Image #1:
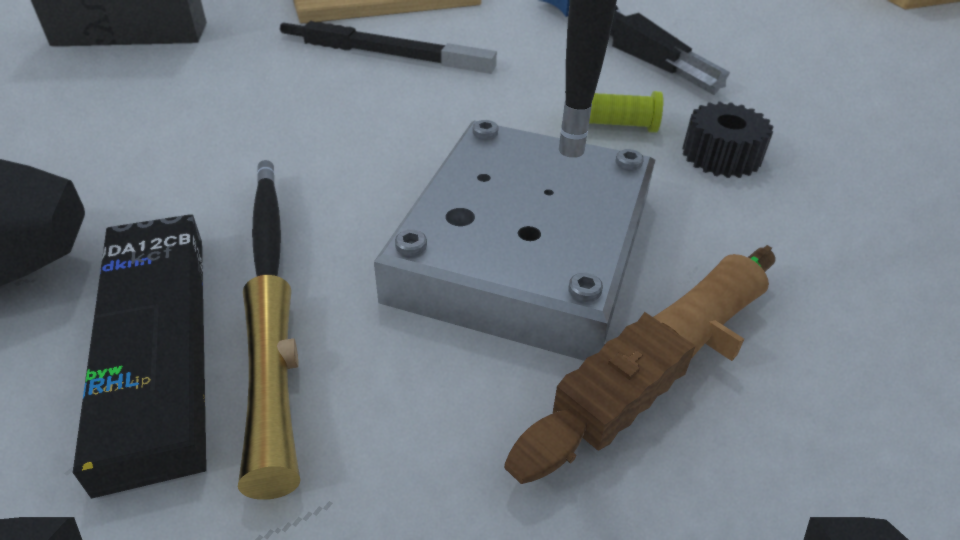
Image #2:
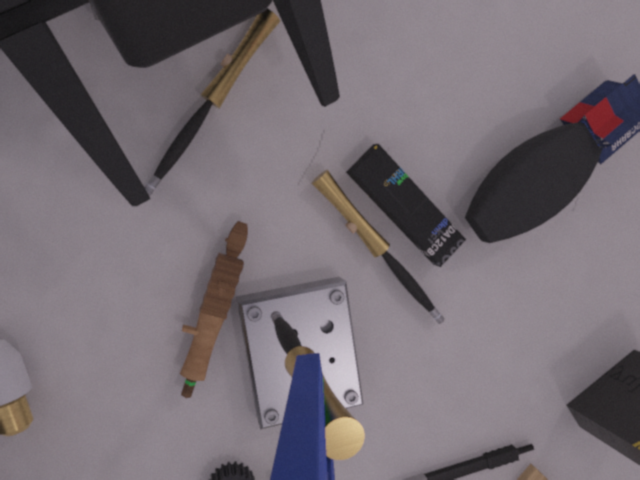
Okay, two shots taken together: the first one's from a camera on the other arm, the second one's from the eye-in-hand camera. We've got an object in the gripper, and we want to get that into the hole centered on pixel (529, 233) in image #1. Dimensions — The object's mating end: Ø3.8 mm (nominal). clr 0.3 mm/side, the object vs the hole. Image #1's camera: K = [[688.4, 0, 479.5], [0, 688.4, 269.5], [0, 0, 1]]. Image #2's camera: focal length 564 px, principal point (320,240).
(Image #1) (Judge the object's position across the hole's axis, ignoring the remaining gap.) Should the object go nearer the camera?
No
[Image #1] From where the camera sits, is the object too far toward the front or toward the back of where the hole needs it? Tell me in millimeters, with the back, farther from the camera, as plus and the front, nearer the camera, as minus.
-19.3 mm
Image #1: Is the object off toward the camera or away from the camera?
toward the camera
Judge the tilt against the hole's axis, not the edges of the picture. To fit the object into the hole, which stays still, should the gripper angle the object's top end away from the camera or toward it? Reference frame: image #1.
Angle the top end 3 degrees toward the camera.
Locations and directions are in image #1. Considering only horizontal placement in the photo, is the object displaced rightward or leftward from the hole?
It's displaced rightward.
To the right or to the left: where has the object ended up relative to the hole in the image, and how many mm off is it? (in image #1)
To the right, 5.5 mm
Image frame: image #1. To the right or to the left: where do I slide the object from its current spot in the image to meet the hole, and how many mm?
To the left, 5.5 mm
